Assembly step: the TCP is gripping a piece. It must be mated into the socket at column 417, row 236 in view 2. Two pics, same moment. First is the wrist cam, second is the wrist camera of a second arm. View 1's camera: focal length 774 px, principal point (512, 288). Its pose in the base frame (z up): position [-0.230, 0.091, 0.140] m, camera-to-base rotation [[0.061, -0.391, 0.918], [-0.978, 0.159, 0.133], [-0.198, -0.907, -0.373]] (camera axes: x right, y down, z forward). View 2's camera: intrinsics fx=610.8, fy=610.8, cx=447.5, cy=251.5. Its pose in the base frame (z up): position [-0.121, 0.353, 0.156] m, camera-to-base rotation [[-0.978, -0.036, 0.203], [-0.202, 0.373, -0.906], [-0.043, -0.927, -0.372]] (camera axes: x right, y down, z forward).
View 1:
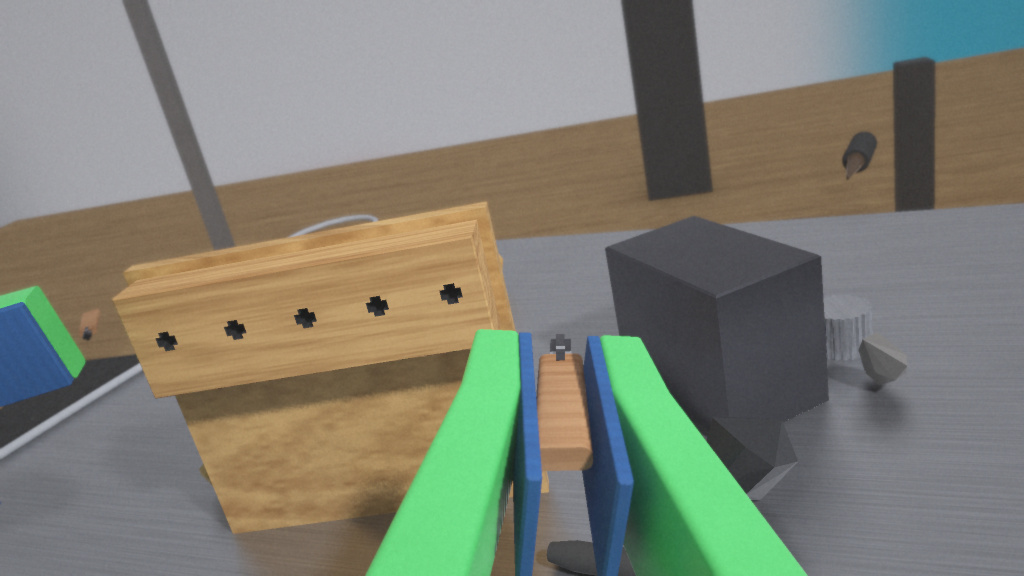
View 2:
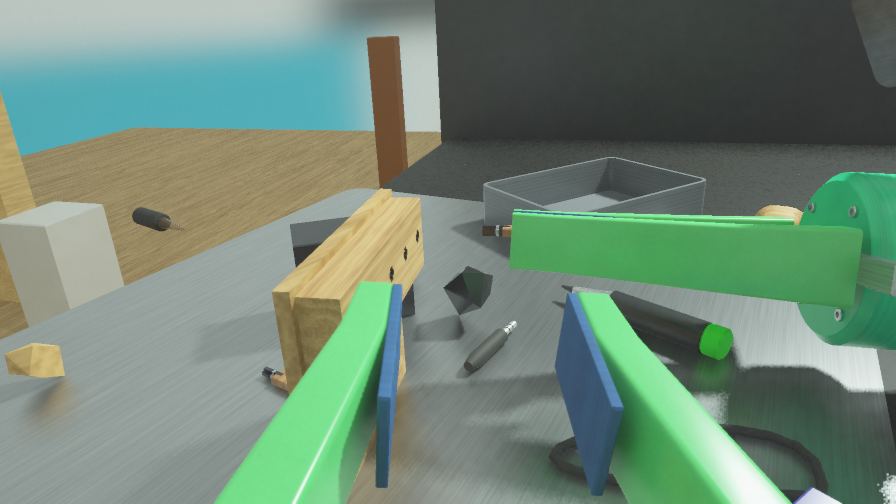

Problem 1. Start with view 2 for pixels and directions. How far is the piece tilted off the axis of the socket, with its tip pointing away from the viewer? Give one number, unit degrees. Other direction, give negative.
0
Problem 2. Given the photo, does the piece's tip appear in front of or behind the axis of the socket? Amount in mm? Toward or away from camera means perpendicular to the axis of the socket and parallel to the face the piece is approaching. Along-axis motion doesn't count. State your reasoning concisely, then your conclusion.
View 2: tip at (482, 230), socket at (417, 236)
View 1: tip at (560, 342), socket at (451, 294)
Let g be the gap along the axis, d the offset away from view 2's camera, and s the offset downward in view 2
s ≈ -3.2 mm
In view 2 it looks 28.4 mm out along the axis: 0.97 g + 0.24 d = 28.4
In view 1 it looks 25.6 mm across the axis (right is positive): 0.99 d + 0.15 s = 25.6
Solving: g = 22.8 mm, d = 26.3 mm
Final answer: 26.3 mm behind
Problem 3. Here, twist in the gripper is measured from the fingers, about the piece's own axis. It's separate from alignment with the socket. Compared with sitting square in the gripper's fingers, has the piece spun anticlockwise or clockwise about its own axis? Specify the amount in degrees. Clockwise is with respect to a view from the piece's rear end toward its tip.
7 degrees anticlockwise
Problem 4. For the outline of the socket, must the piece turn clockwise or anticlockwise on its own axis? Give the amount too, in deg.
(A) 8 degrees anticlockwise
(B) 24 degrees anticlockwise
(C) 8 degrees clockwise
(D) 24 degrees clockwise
A
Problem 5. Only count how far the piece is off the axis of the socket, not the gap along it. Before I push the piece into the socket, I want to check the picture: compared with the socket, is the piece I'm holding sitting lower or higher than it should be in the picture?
higher
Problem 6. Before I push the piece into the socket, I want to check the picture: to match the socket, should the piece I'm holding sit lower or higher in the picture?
lower
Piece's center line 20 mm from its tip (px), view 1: (561, 389)
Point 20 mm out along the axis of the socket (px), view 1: (439, 330)
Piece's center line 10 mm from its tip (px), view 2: (505, 231)
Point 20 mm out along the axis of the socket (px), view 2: (466, 237)
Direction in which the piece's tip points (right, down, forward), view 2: [-0.98, -0.03, 0.19]
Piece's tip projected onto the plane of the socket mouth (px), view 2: (432, 229)
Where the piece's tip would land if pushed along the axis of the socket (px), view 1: (560, 300)
